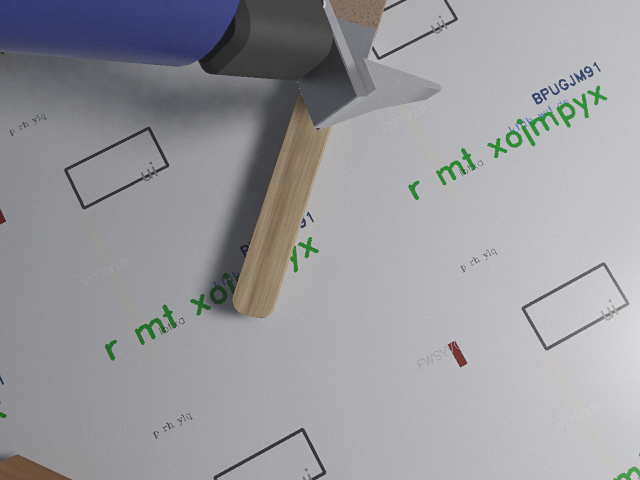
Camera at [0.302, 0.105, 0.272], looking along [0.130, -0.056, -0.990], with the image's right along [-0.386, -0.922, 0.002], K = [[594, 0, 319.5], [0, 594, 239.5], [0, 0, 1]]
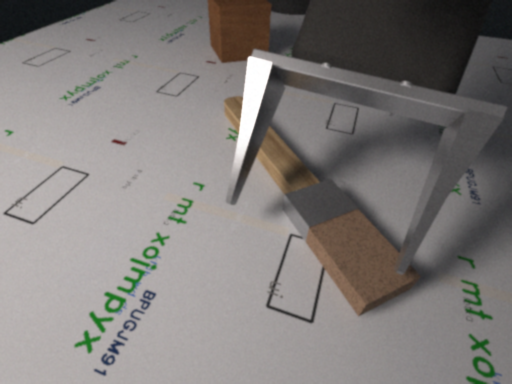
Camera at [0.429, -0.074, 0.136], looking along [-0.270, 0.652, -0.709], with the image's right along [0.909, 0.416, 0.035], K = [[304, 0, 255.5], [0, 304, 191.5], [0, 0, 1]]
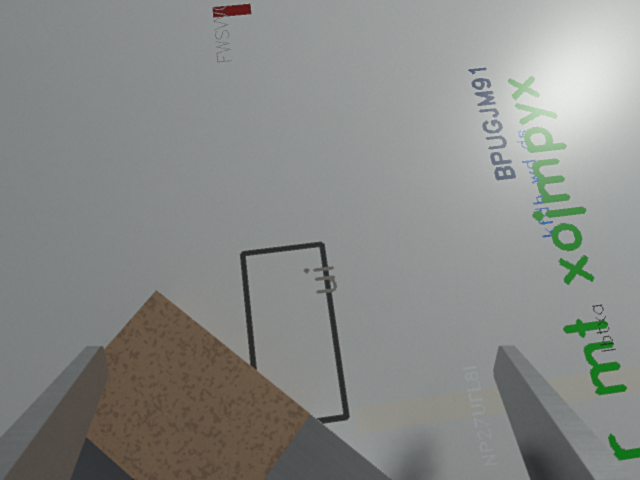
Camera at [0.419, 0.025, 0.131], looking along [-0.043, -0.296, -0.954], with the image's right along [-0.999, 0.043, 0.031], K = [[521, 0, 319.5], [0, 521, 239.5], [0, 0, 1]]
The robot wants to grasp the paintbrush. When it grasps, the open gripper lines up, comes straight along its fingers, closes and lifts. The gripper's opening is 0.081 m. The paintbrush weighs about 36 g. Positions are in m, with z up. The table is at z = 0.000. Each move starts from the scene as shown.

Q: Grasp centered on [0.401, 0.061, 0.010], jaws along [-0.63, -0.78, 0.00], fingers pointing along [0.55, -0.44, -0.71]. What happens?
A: It's held firmly, and lifts cleanly.

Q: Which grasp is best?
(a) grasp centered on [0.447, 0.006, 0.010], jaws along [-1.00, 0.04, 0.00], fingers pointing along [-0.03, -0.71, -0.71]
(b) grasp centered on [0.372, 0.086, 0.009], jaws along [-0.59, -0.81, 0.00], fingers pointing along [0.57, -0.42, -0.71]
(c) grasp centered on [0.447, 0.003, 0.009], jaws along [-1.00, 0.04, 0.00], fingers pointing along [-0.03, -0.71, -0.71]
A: (b)

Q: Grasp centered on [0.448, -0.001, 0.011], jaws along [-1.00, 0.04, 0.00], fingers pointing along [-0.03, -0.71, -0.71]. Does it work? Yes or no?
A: No

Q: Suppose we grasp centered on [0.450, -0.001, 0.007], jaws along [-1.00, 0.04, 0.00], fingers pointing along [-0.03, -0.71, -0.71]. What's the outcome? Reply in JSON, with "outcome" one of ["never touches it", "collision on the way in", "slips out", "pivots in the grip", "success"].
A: {"outcome": "slips out"}

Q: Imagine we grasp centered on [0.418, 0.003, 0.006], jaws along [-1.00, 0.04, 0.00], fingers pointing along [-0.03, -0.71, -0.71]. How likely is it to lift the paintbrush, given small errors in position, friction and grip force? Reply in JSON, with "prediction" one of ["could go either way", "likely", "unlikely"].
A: {"prediction": "unlikely"}

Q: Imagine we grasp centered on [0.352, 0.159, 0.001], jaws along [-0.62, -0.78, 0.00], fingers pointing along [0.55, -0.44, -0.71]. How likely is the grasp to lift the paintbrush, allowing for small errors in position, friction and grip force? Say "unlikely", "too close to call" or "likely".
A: unlikely

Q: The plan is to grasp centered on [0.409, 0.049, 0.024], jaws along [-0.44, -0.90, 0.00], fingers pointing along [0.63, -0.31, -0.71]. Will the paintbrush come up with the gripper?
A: No.

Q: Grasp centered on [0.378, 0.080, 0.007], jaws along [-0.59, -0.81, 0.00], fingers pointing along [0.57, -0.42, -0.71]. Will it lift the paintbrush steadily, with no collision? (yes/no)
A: yes

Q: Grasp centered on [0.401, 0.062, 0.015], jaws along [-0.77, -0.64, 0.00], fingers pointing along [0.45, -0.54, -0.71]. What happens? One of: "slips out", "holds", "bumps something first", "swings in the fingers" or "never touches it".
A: never touches it

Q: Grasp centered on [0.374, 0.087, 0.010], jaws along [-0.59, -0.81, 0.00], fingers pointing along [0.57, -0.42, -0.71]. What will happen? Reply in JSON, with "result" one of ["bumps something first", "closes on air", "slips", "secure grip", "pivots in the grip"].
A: {"result": "secure grip"}

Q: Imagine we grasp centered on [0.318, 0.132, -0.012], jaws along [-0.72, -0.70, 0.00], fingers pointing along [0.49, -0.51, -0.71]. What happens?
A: A finger hits the table on the way in.
